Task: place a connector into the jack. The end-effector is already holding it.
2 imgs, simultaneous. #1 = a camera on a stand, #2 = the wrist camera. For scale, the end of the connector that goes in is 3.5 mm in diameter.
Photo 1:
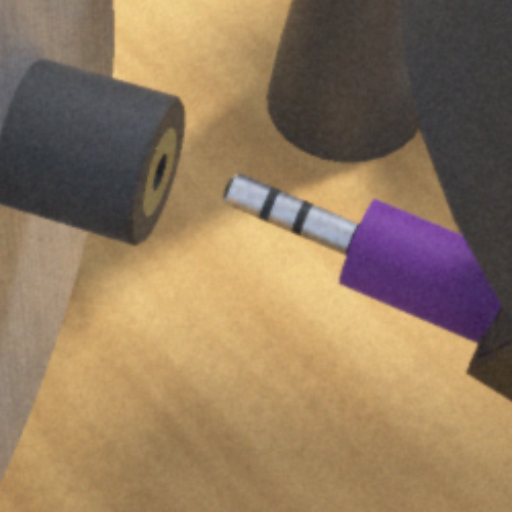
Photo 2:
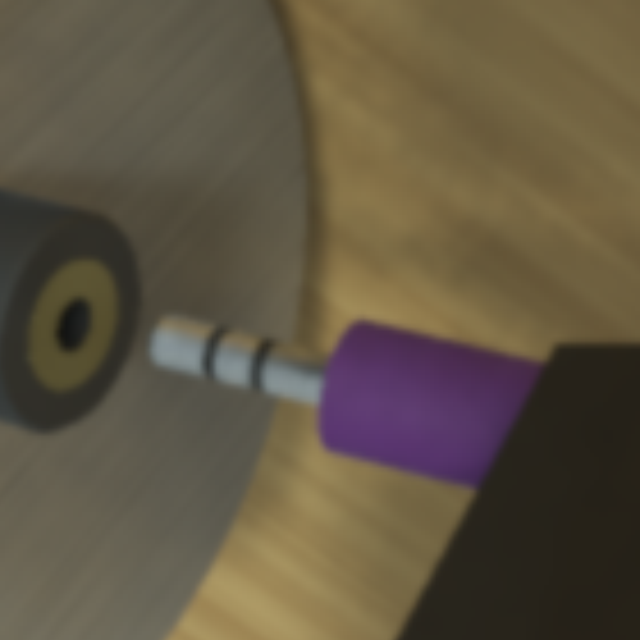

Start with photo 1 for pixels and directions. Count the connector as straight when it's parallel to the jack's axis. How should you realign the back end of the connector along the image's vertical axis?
Tilt it up
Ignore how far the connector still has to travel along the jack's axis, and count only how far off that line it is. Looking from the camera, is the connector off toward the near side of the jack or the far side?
Far side
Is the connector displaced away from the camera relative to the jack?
Yes
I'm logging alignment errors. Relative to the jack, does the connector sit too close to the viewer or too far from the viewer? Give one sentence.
It sits too far from the viewer.
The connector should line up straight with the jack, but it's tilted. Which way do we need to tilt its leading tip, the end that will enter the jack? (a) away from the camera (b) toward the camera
a
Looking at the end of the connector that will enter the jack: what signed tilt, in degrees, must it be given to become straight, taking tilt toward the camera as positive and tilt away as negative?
-2°
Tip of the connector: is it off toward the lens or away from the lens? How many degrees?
Toward the lens, 2°
